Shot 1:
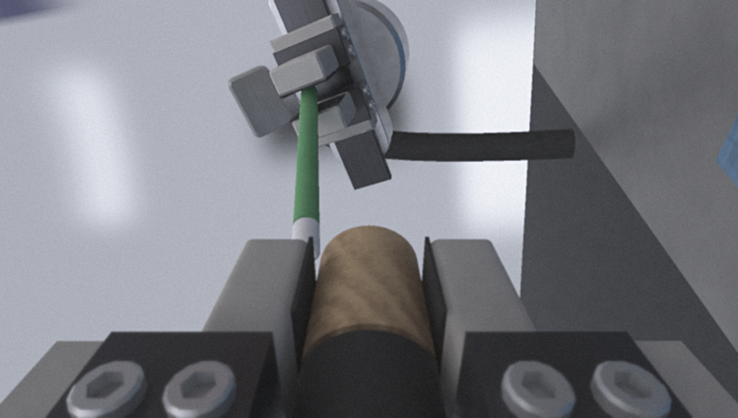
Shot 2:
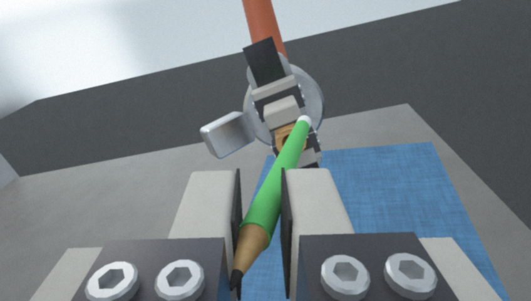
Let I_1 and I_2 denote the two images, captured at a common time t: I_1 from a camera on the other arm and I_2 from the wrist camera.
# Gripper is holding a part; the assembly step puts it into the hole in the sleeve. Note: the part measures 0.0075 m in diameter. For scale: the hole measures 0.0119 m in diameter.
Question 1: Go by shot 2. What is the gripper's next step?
Tilt the part's tail end 12° to the right and 6° away from the viewer, pivoting on its leading end. Move the part 11 mm to the left and 17 mm away from the viewer. Then slide it straight in.

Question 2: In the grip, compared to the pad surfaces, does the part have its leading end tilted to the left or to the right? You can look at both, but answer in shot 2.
right
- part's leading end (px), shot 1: (305, 255)
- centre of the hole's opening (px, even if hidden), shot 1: (368, 266)
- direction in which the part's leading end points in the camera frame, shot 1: [0.10, 0.63, -0.77]
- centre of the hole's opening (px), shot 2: (291, 142)
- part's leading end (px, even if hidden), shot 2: (304, 121)
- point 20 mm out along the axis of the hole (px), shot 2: (293, 154)
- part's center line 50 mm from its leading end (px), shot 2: (290, 152)
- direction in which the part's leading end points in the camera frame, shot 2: [0.23, -0.33, 0.92]
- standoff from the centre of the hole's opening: 21 mm
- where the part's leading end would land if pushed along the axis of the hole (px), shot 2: (300, 112)
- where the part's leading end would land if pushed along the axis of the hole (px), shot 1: (291, 312)
